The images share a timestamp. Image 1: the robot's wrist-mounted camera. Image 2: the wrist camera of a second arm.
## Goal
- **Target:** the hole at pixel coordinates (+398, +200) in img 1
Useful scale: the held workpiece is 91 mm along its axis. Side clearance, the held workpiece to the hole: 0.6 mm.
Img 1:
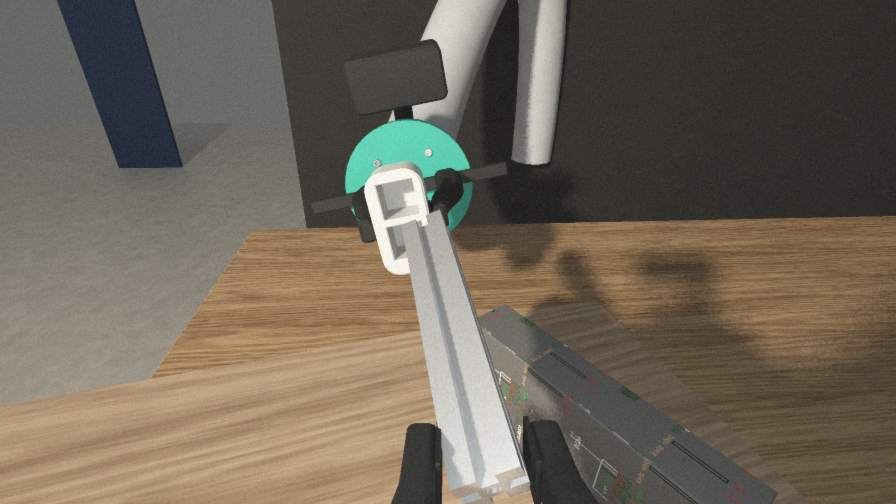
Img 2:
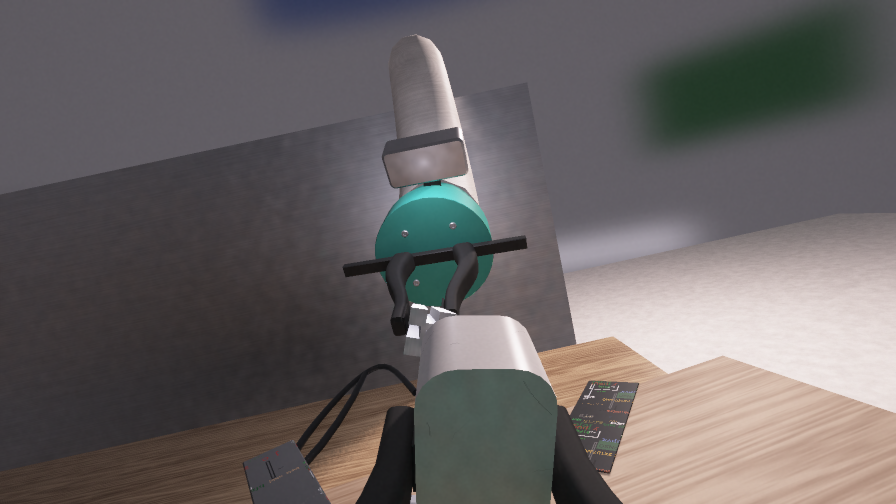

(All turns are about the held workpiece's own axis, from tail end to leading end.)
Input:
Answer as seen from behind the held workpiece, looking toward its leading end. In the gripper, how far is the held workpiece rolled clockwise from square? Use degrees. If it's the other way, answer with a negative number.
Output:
-18
